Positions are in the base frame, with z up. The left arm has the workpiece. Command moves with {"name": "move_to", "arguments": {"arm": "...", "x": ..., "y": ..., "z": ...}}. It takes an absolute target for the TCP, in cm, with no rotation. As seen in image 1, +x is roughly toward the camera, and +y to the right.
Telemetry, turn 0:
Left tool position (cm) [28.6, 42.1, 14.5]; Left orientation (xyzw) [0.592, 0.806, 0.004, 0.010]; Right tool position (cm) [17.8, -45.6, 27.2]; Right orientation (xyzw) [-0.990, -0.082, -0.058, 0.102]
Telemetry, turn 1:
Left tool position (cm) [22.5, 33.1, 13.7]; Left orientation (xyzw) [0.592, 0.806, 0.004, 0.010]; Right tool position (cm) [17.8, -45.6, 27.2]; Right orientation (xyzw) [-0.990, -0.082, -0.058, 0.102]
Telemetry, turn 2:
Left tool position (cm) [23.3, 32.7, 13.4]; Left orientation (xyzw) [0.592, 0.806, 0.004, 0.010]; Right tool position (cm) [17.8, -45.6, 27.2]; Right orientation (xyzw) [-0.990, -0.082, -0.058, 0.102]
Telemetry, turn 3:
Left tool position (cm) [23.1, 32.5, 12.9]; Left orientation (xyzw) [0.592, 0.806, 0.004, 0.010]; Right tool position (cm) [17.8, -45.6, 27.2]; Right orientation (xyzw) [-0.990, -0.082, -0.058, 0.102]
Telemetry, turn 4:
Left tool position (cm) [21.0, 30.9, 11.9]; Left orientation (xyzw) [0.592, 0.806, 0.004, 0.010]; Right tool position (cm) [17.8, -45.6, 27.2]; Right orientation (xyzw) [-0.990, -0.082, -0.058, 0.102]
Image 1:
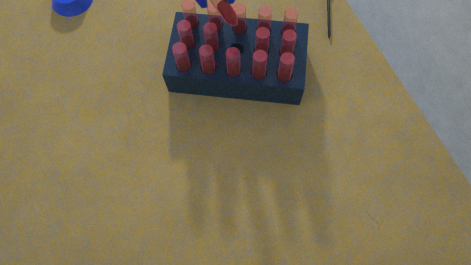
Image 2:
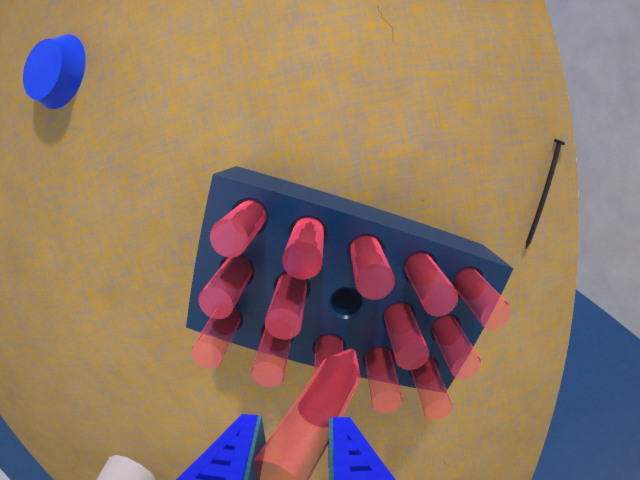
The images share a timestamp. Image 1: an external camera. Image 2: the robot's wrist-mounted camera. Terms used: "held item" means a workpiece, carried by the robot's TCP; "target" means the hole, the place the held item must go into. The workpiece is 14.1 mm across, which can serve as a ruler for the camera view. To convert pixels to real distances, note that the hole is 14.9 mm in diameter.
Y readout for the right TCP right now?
-45.6 cm
